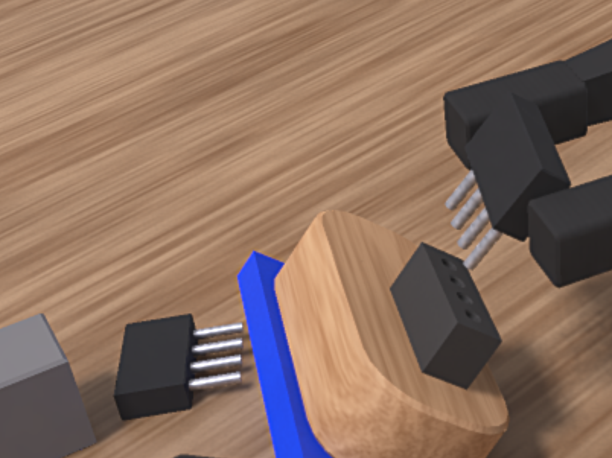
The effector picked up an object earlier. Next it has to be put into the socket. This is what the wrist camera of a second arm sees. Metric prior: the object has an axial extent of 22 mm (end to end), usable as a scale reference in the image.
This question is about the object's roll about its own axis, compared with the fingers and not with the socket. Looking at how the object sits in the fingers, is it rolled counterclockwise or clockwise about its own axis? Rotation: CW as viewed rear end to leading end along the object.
clockwise

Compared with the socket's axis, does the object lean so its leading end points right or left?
left

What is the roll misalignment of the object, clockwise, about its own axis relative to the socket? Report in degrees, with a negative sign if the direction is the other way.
-2

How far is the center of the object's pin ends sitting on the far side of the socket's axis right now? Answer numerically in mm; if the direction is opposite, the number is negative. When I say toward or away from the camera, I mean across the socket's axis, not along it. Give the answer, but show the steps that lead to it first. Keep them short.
Leading end at [459, 235], socket at [460, 289]
Gap along the axis ≈ 7.2 mm
Pushed straight in, it lands at [434, 269]
Its miss has a component of 1.3 px to the far side
Scale that way ≈ 2.16 px/mm
Offset = 1.3 / 2.16 = 0.6 mm
Answer: 0.6

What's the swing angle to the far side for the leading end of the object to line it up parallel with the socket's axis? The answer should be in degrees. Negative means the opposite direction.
-7

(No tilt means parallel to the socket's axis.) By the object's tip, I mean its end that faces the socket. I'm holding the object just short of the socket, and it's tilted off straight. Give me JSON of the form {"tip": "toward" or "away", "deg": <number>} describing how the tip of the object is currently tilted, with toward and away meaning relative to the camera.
{"tip": "away", "deg": 7}
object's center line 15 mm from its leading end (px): [513, 168]
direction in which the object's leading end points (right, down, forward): [-0.59, 0.72, 0.38]
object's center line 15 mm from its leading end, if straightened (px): [510, 161]
